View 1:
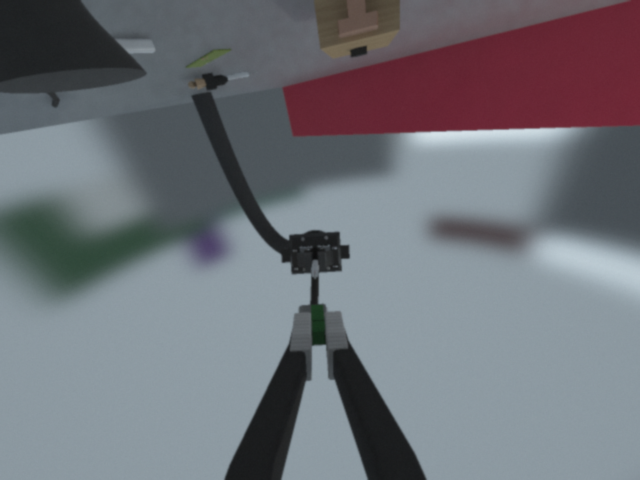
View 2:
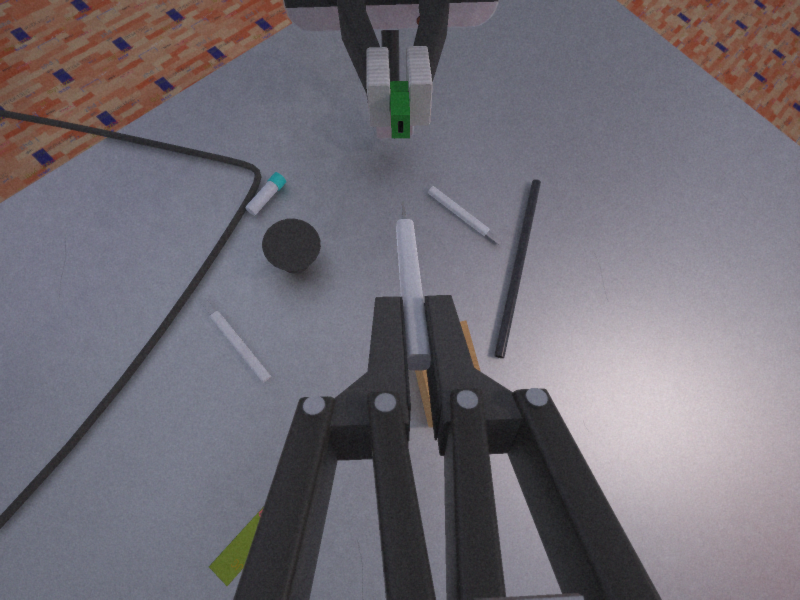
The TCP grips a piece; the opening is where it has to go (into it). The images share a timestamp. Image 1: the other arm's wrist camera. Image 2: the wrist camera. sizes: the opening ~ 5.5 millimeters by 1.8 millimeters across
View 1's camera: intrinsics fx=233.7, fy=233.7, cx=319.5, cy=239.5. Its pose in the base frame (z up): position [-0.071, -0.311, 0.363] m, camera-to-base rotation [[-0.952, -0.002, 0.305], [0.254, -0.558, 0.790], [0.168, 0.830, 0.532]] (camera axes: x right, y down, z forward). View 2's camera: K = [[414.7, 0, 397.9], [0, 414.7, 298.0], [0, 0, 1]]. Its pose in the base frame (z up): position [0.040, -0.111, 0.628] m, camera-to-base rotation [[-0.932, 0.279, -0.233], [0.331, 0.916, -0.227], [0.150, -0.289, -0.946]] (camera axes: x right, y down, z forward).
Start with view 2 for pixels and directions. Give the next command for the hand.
Swing the piece's tail end 16 deg to the far side, pivoting on its tip. Twist it 2 deg counterclockwise, as seen from its tail end. Shift the piece 5.9 mm to the near side. Then slide it straight in.
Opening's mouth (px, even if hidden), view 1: (317, 312)
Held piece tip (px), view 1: (314, 276)
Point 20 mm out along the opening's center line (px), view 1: (316, 295)
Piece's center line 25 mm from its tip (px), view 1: (315, 270)
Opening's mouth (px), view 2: (400, 127)
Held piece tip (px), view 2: (402, 206)
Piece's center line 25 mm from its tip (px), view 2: (406, 244)
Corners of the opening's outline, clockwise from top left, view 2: (398, 121), (402, 121), (402, 132), (398, 132)
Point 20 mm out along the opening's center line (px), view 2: (401, 160)
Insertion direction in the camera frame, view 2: [-0.02, -0.87, 0.50]
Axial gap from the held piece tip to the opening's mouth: 38.8 mm
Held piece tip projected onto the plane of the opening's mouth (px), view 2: (400, 138)
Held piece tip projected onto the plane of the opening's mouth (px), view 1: (316, 304)
